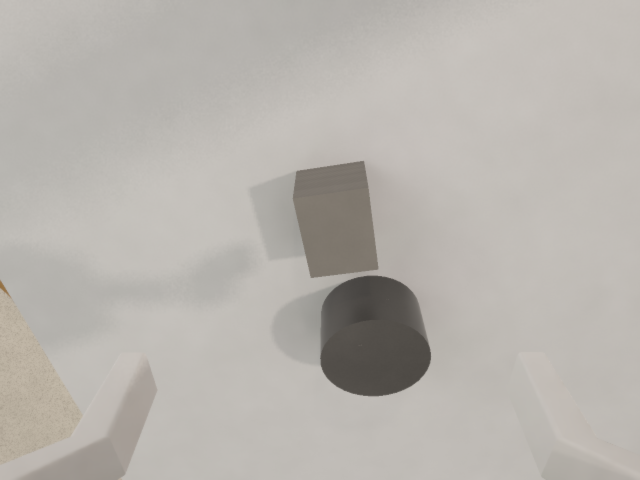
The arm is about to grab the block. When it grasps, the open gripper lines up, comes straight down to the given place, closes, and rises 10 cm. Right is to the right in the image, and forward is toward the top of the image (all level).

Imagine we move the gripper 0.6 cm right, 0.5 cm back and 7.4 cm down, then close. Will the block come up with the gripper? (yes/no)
no
